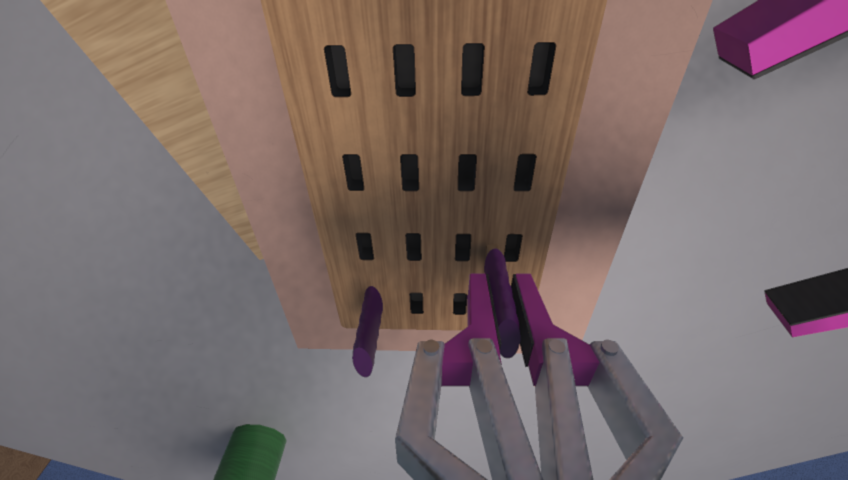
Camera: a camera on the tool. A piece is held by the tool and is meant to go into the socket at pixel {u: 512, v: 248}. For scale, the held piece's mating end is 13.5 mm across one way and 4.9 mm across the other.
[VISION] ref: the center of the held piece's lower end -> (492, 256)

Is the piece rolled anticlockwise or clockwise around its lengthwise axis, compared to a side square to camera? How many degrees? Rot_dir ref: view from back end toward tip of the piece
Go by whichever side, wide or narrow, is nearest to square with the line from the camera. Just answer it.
Clockwise, 6°
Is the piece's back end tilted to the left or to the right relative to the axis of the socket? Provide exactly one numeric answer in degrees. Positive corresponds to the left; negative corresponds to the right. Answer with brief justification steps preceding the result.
Tip at (492, 256)
30 mm back along its center line: (503, 314)
If it were straight, that would be at (500, 313)
The difference has a component of 2.3 px to the right
At about 2.94 px/mm, that's 2.3 / 2.94 = 0.8 mm
Its back end leans asin(0.8 / 30) = 2° that way, so its tip points to the left
Answer: -2
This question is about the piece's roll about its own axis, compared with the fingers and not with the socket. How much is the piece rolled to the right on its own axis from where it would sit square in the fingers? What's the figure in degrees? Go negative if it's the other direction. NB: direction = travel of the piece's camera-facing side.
-8
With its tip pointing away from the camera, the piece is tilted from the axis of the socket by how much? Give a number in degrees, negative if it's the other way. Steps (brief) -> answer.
If it were straight, the piece would be seen about 42° from end-on
It's seen about 43° from end-on
Its back end leans 43 - 42 = 1° further from the camera, so its tip points nearer to the camera
Answer: -1
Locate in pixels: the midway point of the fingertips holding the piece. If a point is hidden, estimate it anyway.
(498, 285)
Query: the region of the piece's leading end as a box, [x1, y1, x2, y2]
[486, 243, 498, 268]
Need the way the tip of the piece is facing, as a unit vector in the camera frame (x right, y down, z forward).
[0.01, -0.63, 0.77]
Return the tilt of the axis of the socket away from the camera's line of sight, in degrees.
41°
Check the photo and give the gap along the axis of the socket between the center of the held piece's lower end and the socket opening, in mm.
2.8 mm
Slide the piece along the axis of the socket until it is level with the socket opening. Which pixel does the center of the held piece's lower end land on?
(491, 251)
